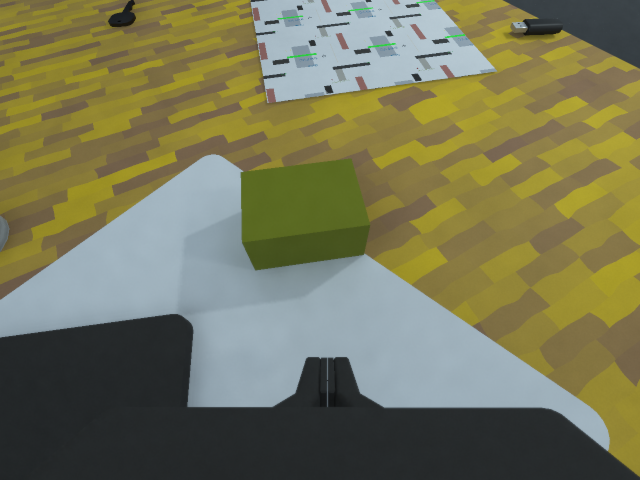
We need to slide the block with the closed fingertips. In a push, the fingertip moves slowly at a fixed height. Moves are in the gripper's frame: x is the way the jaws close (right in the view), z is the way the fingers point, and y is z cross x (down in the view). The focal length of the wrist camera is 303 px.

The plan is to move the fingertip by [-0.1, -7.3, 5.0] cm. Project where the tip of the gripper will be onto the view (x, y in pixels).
[324, 200]

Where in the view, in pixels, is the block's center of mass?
[303, 214]

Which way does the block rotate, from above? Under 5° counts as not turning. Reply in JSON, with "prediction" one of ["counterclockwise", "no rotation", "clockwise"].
{"prediction": "counterclockwise"}
